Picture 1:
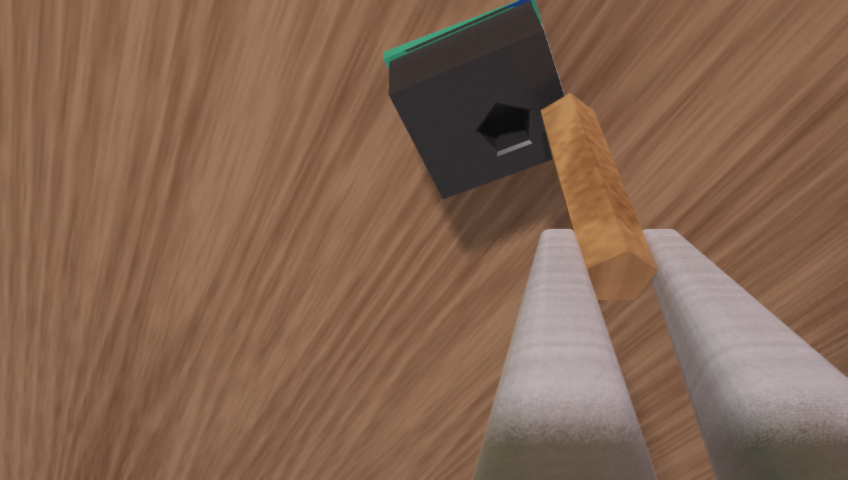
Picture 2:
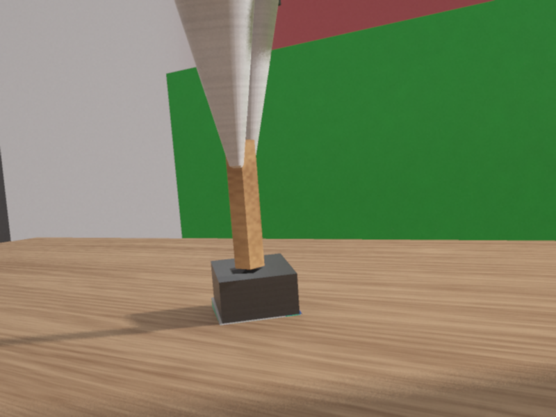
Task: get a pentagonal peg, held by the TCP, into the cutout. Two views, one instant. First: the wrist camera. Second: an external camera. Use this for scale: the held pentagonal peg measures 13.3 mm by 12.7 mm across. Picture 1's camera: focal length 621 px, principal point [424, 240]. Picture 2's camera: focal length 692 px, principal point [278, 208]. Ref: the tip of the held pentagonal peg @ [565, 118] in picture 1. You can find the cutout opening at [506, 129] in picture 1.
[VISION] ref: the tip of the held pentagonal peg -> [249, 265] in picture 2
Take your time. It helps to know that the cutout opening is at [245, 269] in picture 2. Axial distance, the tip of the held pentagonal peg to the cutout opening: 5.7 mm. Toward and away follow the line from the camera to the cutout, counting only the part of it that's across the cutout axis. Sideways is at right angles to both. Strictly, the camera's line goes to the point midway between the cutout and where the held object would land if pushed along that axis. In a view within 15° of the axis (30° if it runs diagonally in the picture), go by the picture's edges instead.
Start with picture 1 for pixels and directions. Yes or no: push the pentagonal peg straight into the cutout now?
No. Swing the pentagonal peg's tail end 2° to the right, pivoting on its leading end. Turn it 23° anticlockwise, as seen from its tail end. Shift the pentagonal peg 15 mm to the left and 1 mm away from the viewer. Then slide it straight in.

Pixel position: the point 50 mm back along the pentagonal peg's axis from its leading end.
[610, 251]

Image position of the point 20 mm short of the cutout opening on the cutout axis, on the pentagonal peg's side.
[517, 171]

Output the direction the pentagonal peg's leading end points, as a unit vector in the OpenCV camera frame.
[0.00, -0.66, 0.75]

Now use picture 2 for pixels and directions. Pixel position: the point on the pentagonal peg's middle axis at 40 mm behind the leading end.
[242, 179]

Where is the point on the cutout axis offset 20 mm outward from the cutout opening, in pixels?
[242, 229]

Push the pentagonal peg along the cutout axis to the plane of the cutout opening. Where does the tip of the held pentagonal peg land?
[250, 277]

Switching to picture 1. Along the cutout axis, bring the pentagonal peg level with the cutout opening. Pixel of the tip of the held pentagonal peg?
[561, 107]

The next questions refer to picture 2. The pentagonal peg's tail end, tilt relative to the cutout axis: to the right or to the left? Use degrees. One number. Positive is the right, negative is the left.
0

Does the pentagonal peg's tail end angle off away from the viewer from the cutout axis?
yes

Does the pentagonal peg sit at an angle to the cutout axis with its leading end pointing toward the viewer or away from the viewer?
toward
